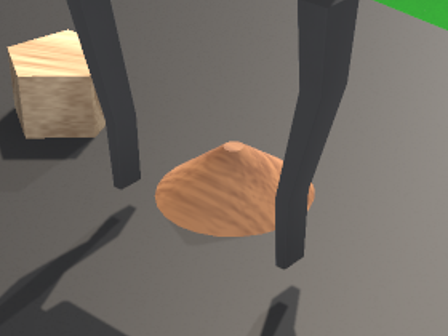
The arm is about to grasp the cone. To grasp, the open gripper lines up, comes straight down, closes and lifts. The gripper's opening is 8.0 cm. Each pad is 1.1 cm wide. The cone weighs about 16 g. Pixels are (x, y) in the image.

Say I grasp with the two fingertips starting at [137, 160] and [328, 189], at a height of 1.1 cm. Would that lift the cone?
No.
